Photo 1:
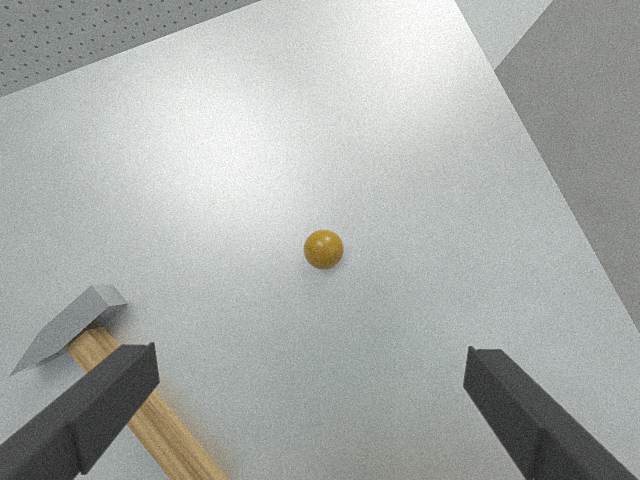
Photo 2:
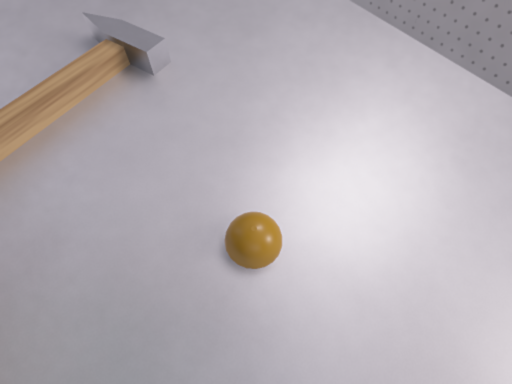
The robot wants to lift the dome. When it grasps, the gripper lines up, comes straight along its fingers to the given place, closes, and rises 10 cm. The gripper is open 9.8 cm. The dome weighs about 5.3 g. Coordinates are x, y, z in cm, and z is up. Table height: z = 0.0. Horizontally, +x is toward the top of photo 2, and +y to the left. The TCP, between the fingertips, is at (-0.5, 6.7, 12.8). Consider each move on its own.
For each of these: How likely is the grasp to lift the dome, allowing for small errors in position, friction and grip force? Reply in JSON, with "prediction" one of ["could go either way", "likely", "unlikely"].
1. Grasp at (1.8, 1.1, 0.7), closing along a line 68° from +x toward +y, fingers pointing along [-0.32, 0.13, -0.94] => {"prediction": "unlikely"}
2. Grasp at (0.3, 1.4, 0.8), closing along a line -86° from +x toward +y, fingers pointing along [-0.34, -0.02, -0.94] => {"prediction": "could go either way"}
